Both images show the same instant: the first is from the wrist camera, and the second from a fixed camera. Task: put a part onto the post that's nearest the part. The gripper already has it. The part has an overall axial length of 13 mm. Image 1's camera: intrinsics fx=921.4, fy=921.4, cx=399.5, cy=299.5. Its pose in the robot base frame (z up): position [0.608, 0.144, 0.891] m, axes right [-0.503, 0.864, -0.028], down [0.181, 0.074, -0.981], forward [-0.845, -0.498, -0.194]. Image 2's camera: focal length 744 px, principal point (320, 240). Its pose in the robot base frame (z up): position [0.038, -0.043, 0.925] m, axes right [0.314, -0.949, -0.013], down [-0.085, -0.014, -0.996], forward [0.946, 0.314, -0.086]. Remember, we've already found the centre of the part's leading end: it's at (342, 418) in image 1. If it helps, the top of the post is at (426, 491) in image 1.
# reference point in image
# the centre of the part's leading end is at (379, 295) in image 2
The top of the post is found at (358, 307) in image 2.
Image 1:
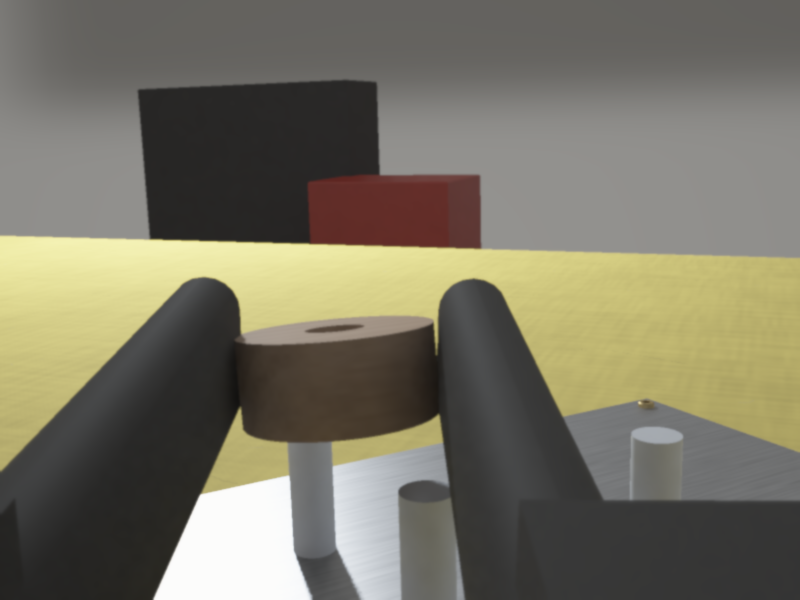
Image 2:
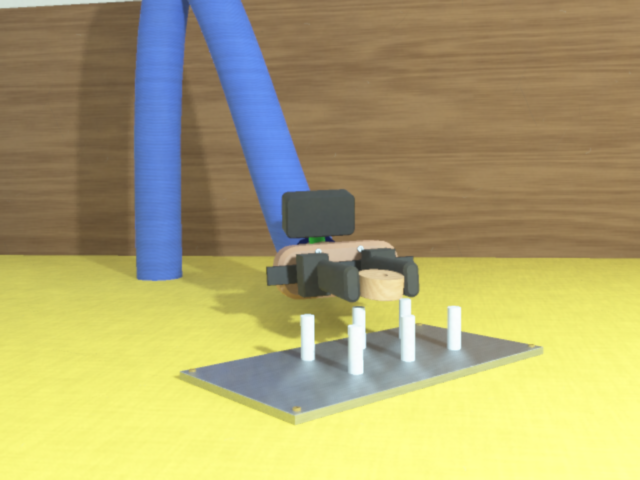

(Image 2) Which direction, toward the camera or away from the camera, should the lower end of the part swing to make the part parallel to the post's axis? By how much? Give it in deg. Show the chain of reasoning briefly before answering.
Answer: If it were straight, the part would be seen about 81° from end-on
It's seen about 76° from end-on
Its top leans 81 - 76 = 5° toward the camera, so its lower end points away from the camera
So: toward, 5 deg

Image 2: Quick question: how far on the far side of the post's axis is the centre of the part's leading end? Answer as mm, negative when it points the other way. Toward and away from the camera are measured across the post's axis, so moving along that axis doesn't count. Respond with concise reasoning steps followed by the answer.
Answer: Image 2: lower end at (379, 295), post at (358, 307)
Image 1: lower end at (342, 418), post at (426, 491)
Let g be the gap along the axis, d the offset away from image 2's camera, and s the offset to the right in image 2
s ≈ 13.6 mm
In image 2 it looks 7.7 mm out along the axis: 0.98 g + 0.18 d = 7.7
In image 1 it looks 10.7 mm out along the axis: 0.92 g - 0.38 d + 0.1 s = 10.7
Solving: g = 8.6 mm, d = -3.8 mm
So: -3.8

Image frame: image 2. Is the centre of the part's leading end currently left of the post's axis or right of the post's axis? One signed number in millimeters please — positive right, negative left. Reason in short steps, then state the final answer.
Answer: Lower end at (379, 295), post at (358, 307)
Gap along the axis ≈ 8.6 mm
Pushed straight on, it lands at (379, 308)
Its miss has a component of 21.0 px right
Scale that way ≈ 1.54 px/mm
Offset = 21.0 / 1.54 = 13.6 mm
So: +13.6

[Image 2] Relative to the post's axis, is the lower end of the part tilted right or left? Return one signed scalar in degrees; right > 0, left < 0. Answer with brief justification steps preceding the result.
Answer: Lower end at (379, 295)
10 mm back along its center line: (380, 280)
If it were straight, that would be at (379, 279)
The difference has a component of 1.3 px right
At about 1.56 px/mm, that's 1.3 / 1.56 = 0.8 mm
Its top leans asin(0.8 / 10) = 5° that way, so its lower end points left
So: -5
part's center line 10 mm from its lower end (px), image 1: (336, 351)
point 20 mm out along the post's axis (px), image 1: (423, 354)
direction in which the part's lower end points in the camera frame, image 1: [0.08, 0.99, 0.09]
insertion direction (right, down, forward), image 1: [0.03, 0.98, 0.19]
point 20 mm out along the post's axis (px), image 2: (358, 276)
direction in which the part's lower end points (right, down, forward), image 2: [-0.06, 0.98, 0.18]
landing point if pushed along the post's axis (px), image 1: (344, 473)

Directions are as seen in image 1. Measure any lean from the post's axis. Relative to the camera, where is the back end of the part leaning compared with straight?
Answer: Away from the camera

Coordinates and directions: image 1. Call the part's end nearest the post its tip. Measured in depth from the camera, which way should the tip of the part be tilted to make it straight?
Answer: Away from the camera
